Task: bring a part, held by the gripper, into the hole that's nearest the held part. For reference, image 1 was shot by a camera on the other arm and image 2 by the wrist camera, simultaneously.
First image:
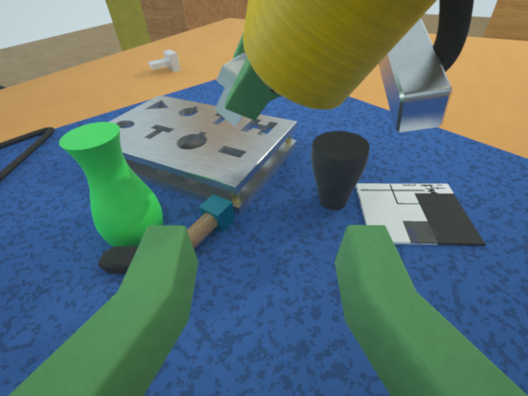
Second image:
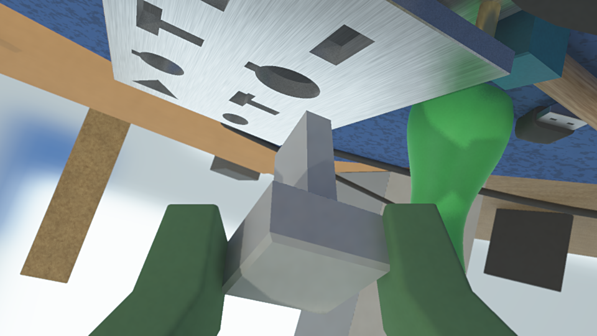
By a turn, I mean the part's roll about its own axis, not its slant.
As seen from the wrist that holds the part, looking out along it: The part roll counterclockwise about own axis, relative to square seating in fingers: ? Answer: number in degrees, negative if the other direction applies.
-28
